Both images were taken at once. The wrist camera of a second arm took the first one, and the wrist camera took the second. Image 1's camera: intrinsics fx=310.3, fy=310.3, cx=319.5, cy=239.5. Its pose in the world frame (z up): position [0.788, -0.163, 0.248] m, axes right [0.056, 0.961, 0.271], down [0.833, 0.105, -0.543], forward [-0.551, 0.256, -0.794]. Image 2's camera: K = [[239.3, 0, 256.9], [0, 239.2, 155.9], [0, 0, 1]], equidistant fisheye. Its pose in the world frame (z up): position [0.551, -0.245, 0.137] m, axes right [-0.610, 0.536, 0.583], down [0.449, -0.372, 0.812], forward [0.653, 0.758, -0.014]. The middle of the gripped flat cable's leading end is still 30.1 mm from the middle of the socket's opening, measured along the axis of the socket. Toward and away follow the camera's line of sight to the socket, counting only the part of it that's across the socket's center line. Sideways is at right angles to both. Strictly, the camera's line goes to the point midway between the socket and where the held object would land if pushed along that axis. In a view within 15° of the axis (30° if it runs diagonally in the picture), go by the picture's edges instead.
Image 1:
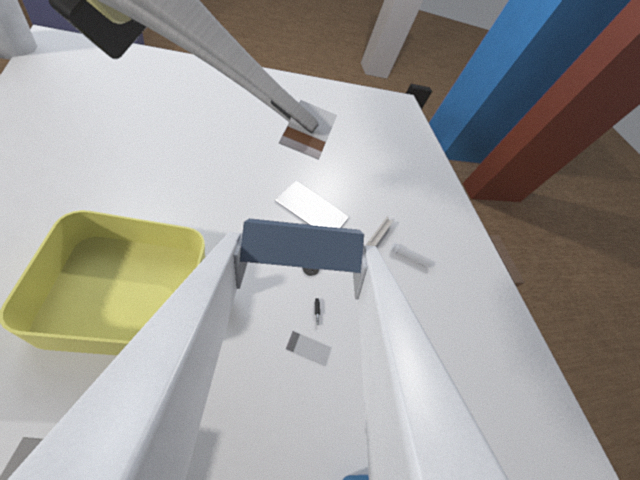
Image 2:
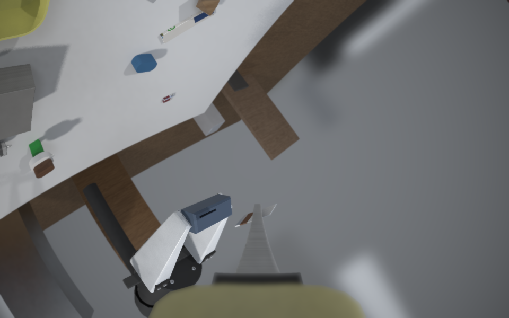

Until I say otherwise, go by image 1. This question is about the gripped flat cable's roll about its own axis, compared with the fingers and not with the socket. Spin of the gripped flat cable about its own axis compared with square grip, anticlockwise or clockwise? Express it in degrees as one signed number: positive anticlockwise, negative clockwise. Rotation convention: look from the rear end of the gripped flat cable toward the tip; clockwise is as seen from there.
1
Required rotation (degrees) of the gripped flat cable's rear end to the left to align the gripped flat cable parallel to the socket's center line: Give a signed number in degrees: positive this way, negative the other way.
15
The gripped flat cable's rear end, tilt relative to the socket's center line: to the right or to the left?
Right
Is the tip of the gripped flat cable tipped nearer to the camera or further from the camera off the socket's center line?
Nearer
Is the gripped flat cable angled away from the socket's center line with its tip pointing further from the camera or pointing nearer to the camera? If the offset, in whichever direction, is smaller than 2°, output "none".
Nearer
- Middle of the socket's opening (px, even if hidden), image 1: (286,224)
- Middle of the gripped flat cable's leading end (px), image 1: (298,151)
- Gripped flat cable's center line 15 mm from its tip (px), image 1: (310,126)
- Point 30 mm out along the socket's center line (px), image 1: (293,151)
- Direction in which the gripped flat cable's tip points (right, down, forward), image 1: [-0.29, 0.84, -0.46]
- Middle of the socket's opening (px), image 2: (208,213)
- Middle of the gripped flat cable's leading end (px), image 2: (239,220)
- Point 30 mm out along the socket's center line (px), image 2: (238,221)
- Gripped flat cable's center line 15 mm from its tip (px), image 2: (257,214)
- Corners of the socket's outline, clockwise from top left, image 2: (199,216), (216,208), (216,210), (200,218)
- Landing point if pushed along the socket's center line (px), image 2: (210,212)
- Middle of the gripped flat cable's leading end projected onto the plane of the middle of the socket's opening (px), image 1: (291,224)
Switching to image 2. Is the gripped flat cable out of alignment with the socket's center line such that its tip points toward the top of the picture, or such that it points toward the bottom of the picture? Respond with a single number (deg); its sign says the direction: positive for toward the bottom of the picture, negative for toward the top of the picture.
28
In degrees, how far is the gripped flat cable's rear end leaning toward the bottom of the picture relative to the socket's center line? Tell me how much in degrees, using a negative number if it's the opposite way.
-28
